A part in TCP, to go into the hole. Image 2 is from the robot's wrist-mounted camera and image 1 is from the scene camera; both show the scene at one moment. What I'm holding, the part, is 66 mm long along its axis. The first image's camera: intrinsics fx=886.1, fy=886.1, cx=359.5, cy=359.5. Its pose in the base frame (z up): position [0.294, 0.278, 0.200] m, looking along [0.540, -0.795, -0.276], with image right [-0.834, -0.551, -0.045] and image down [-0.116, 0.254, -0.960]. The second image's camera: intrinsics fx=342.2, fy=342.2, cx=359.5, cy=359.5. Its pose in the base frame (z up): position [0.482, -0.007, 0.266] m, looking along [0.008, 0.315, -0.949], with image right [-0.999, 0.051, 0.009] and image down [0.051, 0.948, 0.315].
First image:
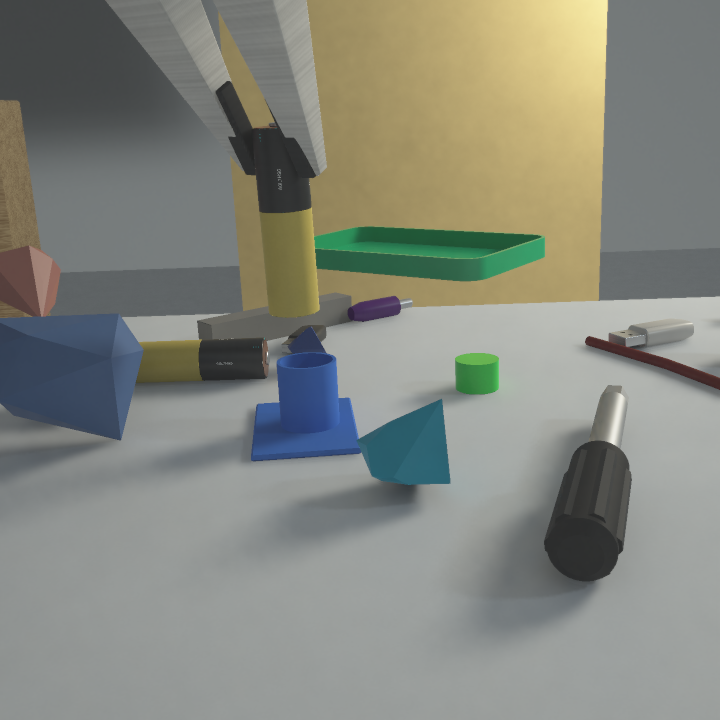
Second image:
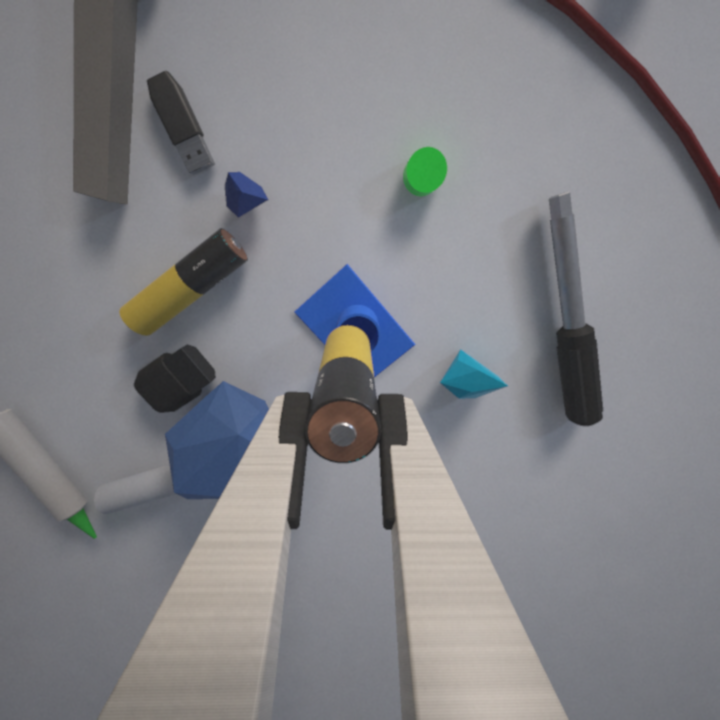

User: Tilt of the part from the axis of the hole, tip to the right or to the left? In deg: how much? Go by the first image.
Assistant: right, 1°
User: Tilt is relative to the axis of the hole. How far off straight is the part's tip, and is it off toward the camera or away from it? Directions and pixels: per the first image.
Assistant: 2°, away from the camera
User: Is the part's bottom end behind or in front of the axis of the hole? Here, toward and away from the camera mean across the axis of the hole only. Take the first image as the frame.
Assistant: behind
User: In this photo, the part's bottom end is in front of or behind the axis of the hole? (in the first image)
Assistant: behind
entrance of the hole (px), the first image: (306, 360)
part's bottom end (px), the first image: (294, 311)
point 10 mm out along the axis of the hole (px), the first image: (304, 333)
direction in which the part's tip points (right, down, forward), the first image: [0.06, 0.95, 0.31]
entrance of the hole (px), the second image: (358, 336)
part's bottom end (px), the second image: (347, 346)
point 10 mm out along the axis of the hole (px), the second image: (358, 342)
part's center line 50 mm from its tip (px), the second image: (344, 403)
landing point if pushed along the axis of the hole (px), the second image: (348, 336)
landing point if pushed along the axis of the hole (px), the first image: (297, 358)
